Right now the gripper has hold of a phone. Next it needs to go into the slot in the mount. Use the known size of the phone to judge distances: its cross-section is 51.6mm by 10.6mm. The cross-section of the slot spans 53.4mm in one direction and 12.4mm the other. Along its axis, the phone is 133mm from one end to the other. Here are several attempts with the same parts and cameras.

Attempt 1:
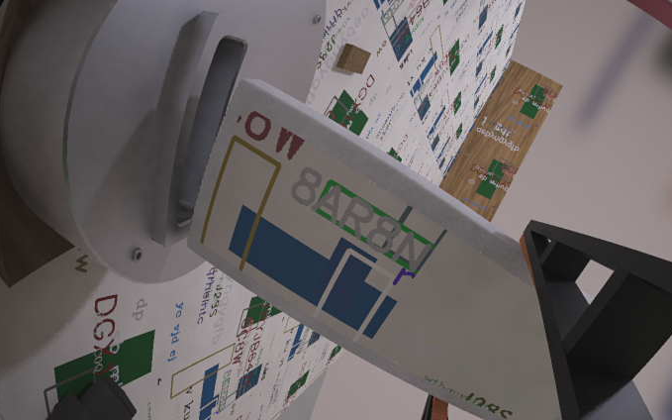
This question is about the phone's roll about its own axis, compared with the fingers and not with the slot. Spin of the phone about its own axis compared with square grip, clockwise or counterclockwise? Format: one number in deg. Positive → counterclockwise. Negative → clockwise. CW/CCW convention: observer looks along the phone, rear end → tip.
-2
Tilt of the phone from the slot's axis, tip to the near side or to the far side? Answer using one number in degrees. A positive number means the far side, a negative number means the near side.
-3
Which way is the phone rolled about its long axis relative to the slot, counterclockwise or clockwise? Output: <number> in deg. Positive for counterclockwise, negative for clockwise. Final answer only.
2

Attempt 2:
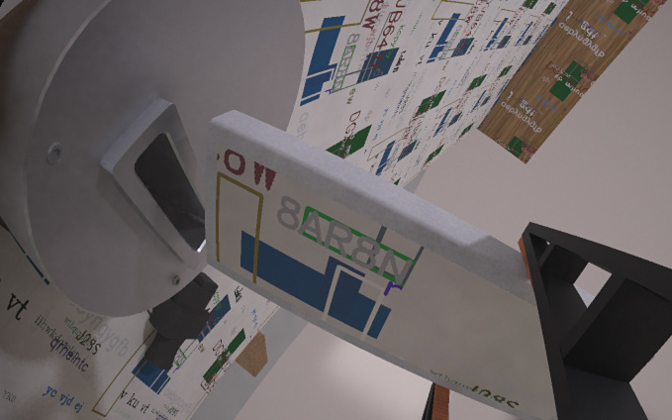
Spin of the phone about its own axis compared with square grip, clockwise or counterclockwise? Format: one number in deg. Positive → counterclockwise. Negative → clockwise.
12
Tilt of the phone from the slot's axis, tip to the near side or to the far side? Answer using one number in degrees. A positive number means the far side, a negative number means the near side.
0
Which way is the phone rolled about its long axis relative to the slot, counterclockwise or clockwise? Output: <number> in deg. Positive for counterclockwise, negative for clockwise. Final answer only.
-26

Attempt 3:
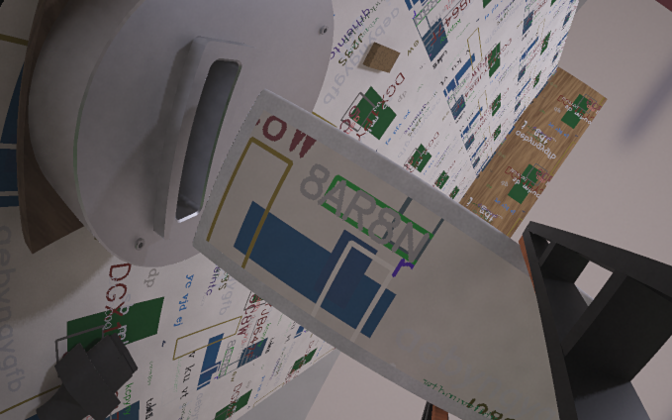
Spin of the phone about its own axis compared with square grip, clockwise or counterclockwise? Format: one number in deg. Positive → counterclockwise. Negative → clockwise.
-15
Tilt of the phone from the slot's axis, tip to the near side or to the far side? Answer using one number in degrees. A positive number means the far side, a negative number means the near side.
-1
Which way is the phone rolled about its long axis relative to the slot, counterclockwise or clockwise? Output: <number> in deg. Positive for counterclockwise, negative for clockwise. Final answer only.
-14

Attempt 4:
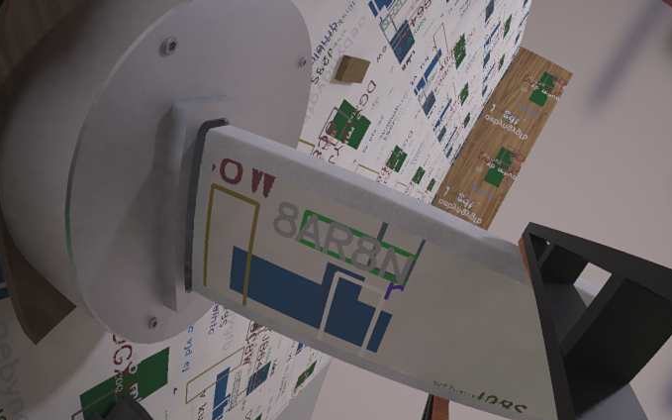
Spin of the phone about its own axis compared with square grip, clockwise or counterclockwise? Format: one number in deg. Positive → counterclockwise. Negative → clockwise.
0
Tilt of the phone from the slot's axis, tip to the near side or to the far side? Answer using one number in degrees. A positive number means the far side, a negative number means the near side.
0
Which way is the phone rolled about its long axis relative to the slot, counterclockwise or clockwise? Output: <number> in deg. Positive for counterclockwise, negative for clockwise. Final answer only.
0

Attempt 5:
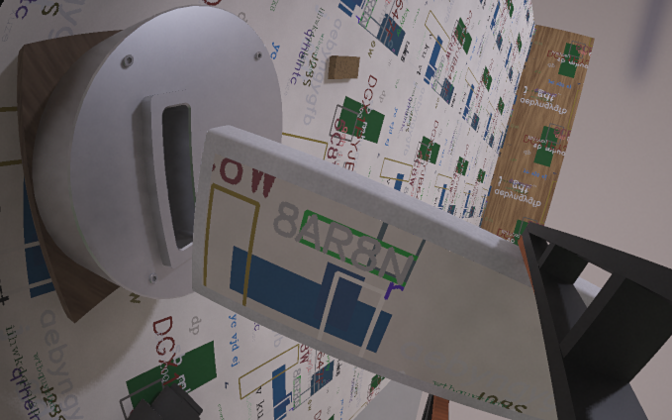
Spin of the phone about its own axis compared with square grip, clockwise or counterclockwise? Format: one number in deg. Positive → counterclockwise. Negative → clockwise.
0
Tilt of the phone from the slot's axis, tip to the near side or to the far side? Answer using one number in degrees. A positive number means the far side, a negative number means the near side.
-13
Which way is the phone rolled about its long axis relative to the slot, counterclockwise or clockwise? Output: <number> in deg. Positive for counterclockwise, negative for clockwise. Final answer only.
-3

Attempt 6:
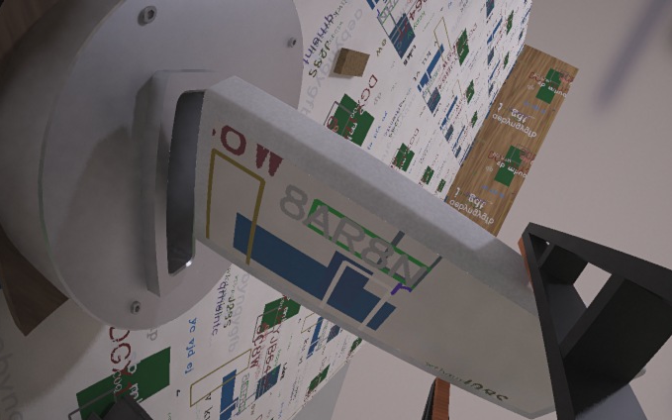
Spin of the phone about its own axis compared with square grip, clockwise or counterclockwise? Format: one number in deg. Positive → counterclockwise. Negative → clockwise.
19
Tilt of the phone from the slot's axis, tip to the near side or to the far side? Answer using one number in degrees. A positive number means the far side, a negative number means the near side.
-10
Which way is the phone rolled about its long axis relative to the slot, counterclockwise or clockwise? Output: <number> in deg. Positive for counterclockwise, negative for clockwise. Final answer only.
19

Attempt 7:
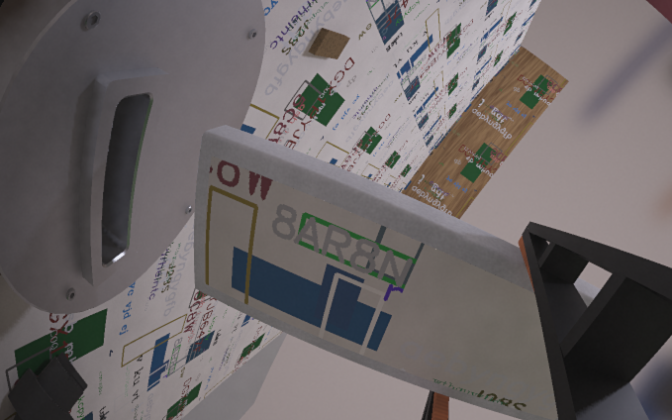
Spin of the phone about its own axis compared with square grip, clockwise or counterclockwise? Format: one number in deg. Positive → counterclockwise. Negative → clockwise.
4
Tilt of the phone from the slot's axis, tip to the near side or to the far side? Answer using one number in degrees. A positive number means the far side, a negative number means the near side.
7
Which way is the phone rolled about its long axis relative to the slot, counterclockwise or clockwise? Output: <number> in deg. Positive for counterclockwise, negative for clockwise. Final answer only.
3

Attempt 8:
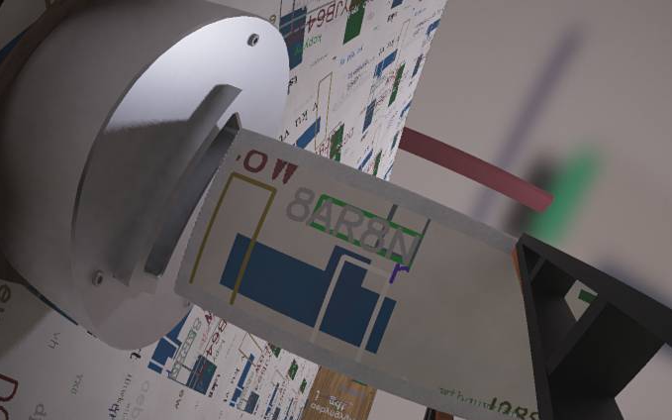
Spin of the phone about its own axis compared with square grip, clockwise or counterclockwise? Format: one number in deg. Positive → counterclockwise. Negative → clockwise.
-31
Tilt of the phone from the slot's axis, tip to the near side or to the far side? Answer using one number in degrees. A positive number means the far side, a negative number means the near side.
9
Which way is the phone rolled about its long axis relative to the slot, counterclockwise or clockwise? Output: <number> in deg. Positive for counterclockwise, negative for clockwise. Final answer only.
12
